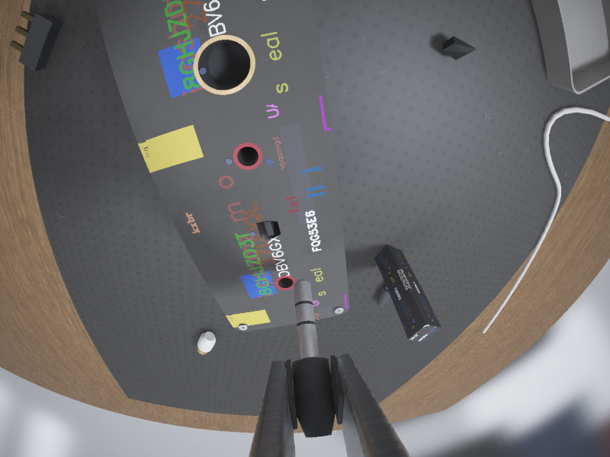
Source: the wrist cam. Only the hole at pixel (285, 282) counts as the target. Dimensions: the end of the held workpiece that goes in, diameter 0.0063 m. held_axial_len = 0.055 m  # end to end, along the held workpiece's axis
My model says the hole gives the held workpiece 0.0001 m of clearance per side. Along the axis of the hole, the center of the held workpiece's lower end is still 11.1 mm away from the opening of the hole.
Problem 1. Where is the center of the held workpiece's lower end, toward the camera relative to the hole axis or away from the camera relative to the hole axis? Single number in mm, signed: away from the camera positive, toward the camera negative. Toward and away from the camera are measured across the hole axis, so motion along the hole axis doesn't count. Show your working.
Leading end at (301, 282), hole at (285, 282)
Gap along the axis ≈ 11.1 mm
Pushed straight in, it lands at (298, 262)
Its miss has a component of 19.1 px toward the camera
Scale that way ≈ 1.69 px/mm
Offset = 19.1 / 1.69 = 11.3 mm
Answer: -11.3
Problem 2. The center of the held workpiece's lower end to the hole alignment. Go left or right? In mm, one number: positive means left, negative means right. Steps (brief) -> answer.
Leading end at (301, 282), hole at (285, 282)
Gap along the axis ≈ 11.1 mm
Pushed straight in, it lands at (298, 262)
Its miss has a component of 15.3 px right
Scale that way ≈ 2.43 px/mm
Offset = 15.3 / 2.43 = 6.3 mm
Answer: 6.3
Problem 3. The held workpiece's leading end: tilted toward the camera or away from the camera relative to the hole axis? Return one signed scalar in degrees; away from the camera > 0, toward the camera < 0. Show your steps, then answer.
If it were straight, the held workpiece would be seen about 48° from end-on
It's seen about 62° from end-on
Its back end leans 62 - 48 = 14° away from the camera, so its leading end points toward the camera
Answer: -14
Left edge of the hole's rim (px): (278, 283)
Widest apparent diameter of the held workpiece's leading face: 12 px
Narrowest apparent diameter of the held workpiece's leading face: 6 px
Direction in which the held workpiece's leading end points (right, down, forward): [-0.10, -0.77, 0.64]
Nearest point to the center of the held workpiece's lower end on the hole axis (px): (287, 303)
